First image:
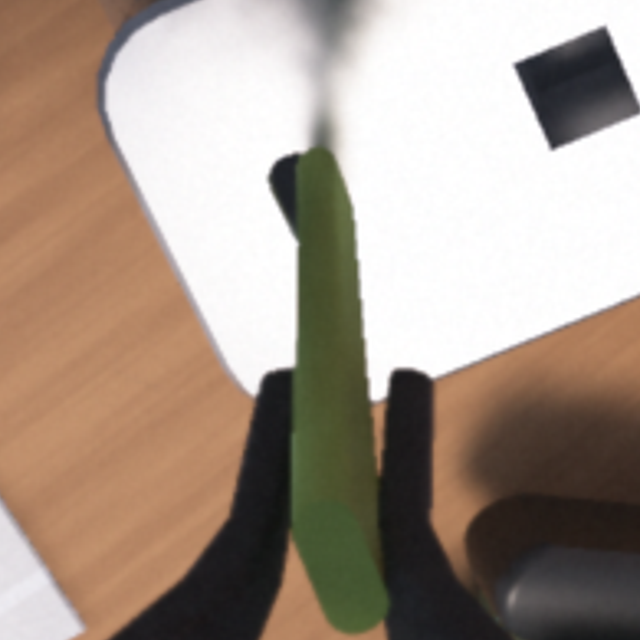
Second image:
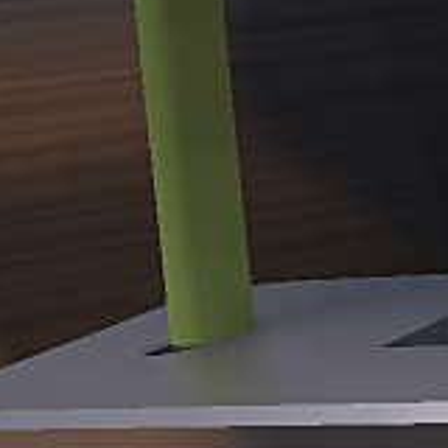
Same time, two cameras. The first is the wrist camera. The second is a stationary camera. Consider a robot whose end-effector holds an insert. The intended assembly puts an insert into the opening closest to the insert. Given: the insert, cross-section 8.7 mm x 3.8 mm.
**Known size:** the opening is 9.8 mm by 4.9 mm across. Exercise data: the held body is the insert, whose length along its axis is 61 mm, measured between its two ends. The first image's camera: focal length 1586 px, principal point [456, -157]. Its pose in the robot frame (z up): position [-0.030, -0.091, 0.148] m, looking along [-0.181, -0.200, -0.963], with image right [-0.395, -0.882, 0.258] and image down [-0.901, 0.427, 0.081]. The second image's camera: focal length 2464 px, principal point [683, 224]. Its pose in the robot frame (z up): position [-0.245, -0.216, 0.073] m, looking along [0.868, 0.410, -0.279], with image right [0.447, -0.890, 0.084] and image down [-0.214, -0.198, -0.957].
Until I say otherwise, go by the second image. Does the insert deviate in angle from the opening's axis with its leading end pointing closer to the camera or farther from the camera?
farther
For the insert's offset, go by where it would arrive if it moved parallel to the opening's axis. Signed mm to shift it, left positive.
2.2 mm
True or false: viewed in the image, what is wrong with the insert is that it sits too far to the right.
True
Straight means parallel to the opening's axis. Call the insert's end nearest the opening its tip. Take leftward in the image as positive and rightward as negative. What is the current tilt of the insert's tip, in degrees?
4.1°
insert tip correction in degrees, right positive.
4.1
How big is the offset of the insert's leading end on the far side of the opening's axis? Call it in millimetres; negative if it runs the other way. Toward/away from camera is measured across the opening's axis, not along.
-1.1
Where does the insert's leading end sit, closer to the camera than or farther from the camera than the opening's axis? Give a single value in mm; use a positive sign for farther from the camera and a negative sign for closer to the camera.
-1.1
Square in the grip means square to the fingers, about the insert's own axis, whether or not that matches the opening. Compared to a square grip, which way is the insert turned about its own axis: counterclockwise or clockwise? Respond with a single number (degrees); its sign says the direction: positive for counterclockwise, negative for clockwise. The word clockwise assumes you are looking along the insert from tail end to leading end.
20.1
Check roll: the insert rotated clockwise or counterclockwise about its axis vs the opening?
clockwise
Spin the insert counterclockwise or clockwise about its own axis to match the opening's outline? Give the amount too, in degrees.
counterclockwise, 3.3 degrees
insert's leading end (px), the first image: [326, 188]
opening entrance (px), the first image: [306, 201]
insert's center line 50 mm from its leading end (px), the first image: [336, 463]
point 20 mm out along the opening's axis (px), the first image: [290, 299]
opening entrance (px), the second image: [188, 340]
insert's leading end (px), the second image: [213, 333]
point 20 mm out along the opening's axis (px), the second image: [146, 110]
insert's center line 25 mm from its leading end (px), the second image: [183, 42]
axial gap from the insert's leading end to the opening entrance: 0.4 mm
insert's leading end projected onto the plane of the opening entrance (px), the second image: [214, 337]
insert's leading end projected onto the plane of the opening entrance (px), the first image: [327, 187]
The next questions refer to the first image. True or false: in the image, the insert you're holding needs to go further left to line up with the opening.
True
